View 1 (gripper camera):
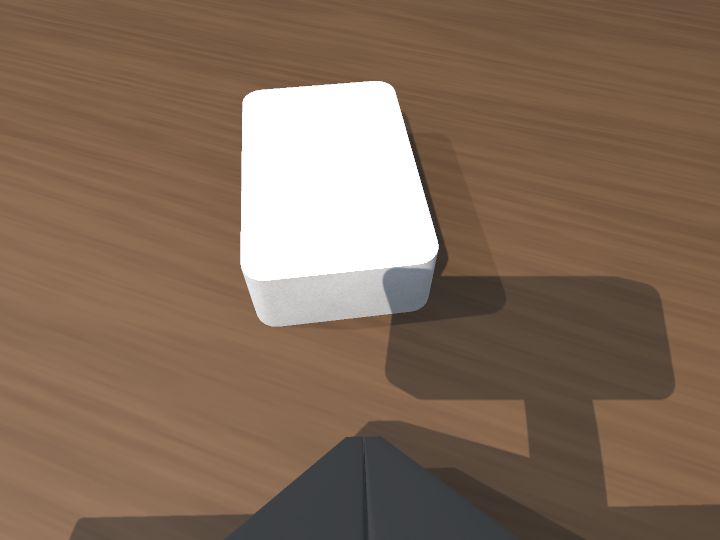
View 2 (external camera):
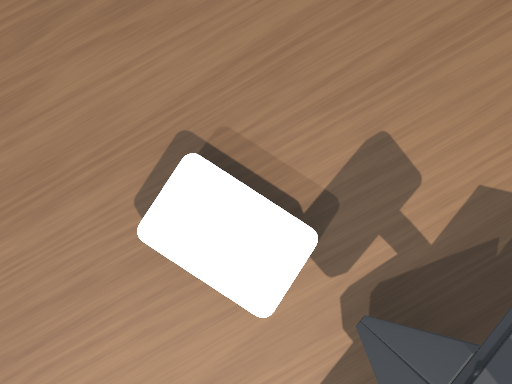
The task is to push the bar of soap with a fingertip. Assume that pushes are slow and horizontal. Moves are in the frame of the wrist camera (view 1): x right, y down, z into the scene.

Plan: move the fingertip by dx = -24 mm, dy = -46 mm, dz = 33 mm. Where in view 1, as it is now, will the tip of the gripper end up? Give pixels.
(279, 261)

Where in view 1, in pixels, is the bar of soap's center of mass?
(330, 192)

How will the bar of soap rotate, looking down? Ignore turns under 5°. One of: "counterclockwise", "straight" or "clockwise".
clockwise
